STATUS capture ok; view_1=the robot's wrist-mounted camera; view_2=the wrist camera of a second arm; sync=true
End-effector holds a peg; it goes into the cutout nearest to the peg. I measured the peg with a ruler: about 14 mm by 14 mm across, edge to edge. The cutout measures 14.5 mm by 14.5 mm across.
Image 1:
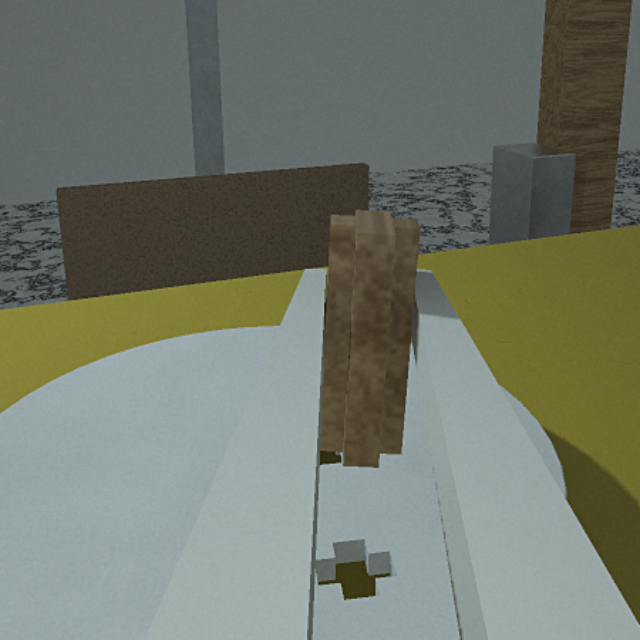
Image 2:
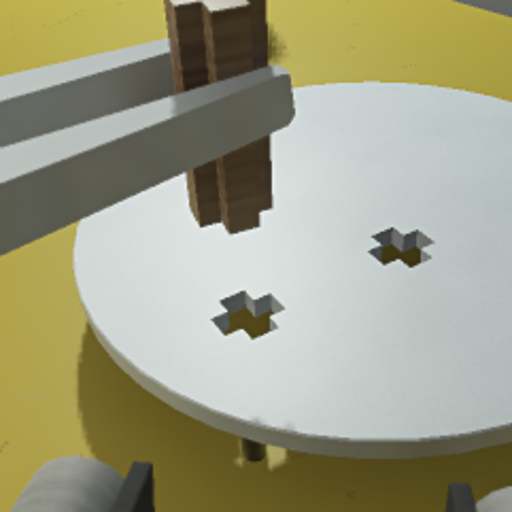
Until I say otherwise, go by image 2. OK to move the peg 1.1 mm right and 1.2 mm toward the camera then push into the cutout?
Not yet. That move goes the wrong way. Tilt the peg's upper end 3° away from the camera, pivoting on its leading end. Twist it 9° counterclockwise, as seen from its upper end. Move the peg 1.1 mm right and 1.2 mm away from the camera. Then push it straight in.
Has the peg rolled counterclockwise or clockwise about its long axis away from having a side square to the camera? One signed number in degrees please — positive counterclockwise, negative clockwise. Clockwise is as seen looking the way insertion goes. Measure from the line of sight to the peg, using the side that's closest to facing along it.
17
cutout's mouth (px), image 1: (355, 567)
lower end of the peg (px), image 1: (359, 443)
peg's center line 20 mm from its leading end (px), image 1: (366, 336)
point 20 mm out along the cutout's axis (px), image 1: (354, 473)
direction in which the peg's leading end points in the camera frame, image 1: [-0.05, 0.97, 0.25]
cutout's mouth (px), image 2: (248, 314)
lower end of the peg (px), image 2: (231, 209)
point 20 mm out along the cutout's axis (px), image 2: (240, 235)
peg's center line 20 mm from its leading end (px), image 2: (223, 111)
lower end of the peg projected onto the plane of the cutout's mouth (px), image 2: (243, 318)
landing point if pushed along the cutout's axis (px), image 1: (359, 573)
